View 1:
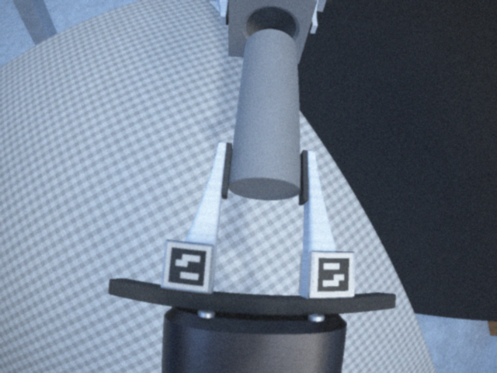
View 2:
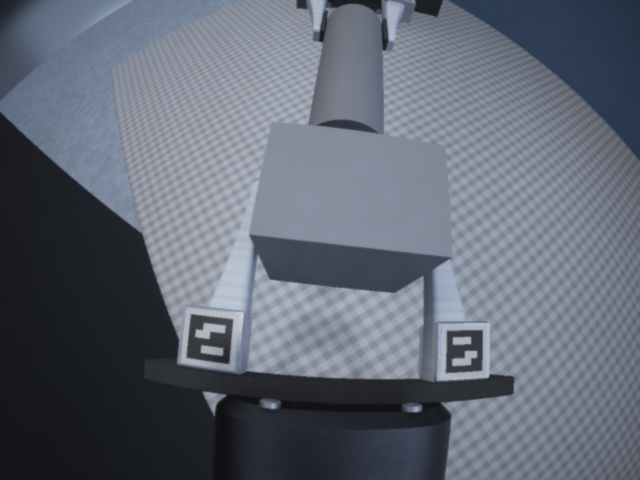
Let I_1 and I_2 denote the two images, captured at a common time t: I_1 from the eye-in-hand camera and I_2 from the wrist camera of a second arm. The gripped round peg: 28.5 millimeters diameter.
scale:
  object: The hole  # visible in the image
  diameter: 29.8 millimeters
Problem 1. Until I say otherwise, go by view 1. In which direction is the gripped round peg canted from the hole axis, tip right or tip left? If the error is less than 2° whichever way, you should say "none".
none
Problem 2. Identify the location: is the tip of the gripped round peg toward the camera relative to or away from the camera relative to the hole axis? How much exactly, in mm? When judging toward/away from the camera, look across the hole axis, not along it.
away, 4 mm
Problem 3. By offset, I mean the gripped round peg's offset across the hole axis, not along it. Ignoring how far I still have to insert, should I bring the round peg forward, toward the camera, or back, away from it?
I should bring it forward.
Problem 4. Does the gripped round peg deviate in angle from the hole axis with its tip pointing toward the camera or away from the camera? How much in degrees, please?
toward, 1.7°
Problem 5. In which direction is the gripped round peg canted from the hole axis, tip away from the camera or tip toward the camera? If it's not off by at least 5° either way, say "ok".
ok
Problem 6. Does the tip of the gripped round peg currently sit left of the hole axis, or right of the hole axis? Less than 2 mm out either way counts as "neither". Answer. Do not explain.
neither
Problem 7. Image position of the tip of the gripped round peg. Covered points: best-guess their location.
[270, 49]
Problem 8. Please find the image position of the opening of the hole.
[271, 29]
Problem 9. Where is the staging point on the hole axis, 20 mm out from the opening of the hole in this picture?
[271, 49]
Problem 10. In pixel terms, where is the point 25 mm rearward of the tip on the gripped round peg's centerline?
[269, 80]
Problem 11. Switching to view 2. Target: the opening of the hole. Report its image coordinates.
[343, 176]
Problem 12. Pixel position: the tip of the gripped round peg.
[344, 145]
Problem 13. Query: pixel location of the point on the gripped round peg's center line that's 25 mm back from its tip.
[348, 98]
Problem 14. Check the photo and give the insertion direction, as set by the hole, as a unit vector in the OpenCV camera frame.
[-0.10, 0.94, -0.31]
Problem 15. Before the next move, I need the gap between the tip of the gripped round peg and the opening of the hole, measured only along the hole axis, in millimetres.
15 mm
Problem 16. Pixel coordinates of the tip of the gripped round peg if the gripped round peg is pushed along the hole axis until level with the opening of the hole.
[341, 181]
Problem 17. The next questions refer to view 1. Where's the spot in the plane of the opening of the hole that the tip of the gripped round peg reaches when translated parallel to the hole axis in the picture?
[270, 34]
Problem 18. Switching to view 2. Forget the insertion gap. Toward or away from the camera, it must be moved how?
Toward the camera
